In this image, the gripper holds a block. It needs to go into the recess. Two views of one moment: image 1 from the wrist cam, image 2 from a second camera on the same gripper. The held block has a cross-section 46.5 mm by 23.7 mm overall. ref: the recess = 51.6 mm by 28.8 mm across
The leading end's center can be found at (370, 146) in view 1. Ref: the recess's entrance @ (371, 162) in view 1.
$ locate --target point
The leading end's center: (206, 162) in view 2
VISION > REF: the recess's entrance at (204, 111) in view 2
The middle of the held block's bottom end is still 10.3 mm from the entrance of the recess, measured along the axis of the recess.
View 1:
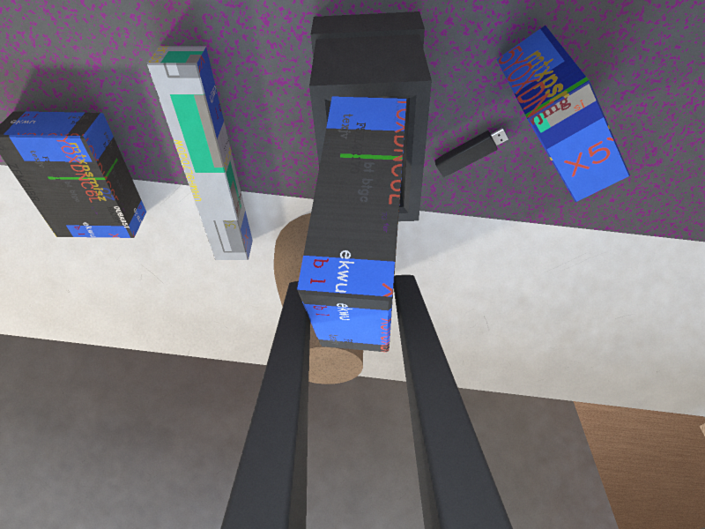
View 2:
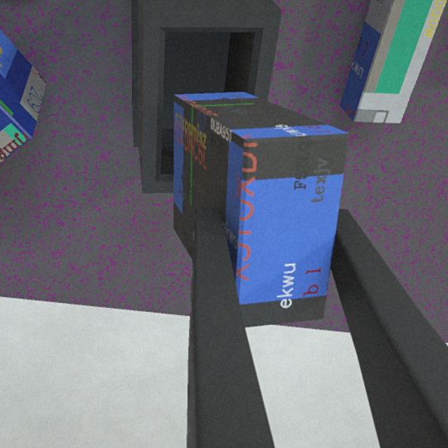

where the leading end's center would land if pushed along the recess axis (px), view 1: (370, 131)
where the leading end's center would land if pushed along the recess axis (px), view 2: (202, 148)
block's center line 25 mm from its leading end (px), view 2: (229, 183)
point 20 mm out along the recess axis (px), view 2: (213, 138)
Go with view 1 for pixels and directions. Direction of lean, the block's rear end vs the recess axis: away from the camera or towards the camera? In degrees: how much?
14.5° away
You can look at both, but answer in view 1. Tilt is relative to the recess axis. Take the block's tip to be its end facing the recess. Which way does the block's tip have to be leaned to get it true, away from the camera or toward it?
Away
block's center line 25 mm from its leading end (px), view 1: (364, 203)
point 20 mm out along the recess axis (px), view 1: (372, 193)
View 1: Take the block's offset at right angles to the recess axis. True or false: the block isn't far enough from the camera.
True
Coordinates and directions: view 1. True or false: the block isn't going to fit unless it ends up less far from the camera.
False
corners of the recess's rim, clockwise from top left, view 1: (330, 104), (410, 100), (404, 209), (340, 211)
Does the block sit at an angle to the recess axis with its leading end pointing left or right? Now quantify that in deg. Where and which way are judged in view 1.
7.2° right
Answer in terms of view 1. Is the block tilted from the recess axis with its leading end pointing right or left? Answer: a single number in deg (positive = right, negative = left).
7.2
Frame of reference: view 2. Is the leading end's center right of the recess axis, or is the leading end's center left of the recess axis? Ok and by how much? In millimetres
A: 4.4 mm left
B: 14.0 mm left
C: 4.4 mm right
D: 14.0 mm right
A
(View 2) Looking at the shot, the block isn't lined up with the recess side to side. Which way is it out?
Left
